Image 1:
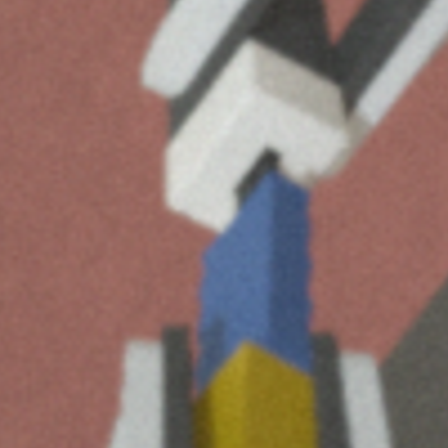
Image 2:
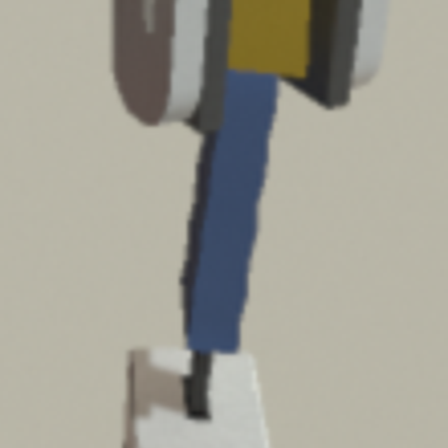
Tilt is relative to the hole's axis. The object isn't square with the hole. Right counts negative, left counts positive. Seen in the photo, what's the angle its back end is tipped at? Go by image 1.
3.6°
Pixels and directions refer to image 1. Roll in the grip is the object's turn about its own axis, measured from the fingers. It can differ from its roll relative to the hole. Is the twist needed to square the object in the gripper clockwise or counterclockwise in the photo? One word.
counterclockwise
